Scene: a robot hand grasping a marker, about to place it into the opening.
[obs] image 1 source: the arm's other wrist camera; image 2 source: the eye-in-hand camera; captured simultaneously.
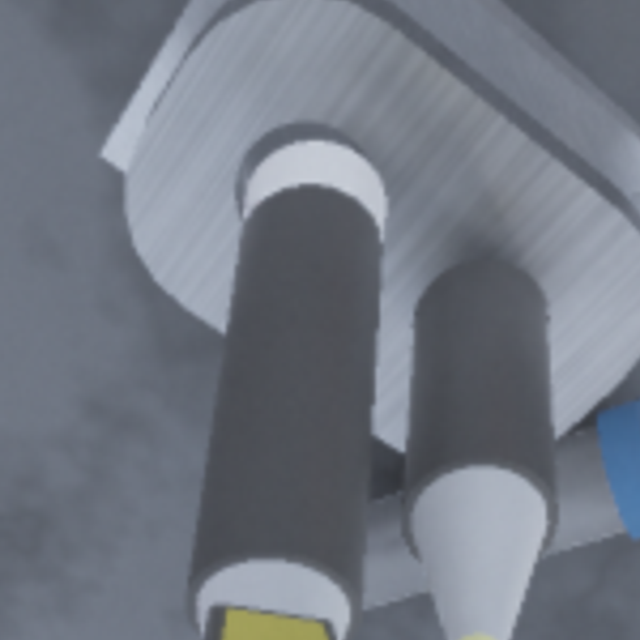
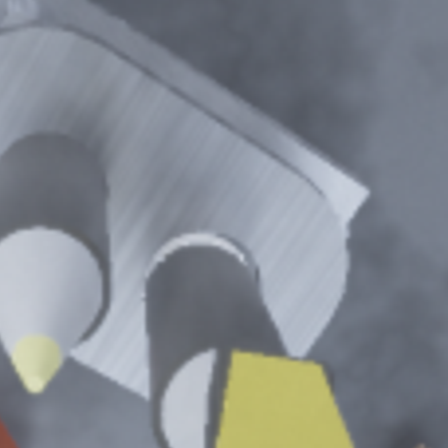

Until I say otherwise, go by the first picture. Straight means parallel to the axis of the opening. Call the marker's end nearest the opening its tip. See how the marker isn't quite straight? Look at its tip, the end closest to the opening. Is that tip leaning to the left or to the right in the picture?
Left

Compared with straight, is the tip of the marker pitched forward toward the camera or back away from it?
The tip is pitched forward toward the camera.

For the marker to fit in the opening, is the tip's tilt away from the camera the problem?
No

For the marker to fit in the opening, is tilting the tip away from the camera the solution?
Yes

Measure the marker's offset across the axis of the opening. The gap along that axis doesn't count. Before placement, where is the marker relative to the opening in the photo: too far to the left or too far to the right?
It's too far to the right.
